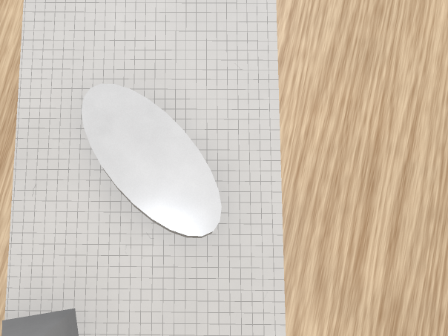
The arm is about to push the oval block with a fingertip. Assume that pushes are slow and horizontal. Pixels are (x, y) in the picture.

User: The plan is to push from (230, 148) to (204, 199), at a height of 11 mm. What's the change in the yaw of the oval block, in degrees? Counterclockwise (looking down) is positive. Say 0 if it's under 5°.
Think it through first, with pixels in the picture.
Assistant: In the picture, it goes mostly down.
The center of mass is at (150, 160).
The push's line passes right of the center of mass.
Pushing down, right of the center of mass, turns it clockwise.
Answer: -13
